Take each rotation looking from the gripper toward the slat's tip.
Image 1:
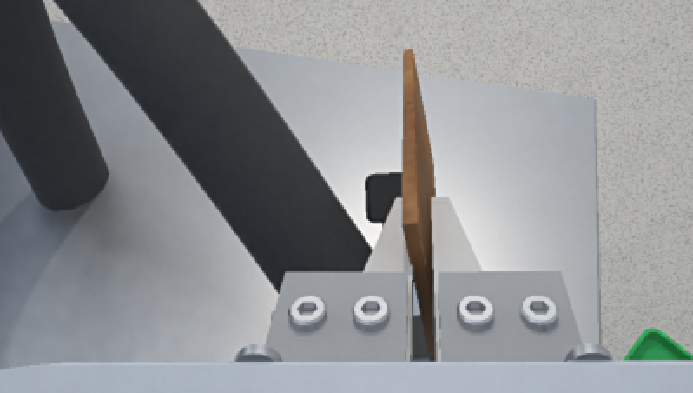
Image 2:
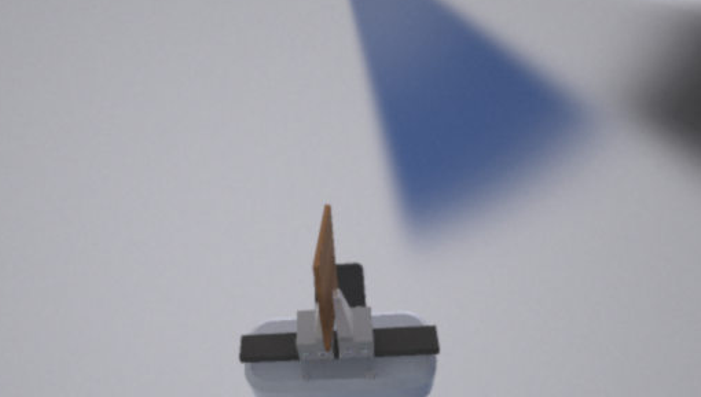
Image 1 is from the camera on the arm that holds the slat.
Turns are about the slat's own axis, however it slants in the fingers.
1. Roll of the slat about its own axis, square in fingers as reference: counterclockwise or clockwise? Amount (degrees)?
Counterclockwise, 9°
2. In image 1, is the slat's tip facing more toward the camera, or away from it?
Away
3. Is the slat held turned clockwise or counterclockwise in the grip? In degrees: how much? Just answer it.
Counterclockwise, 9°
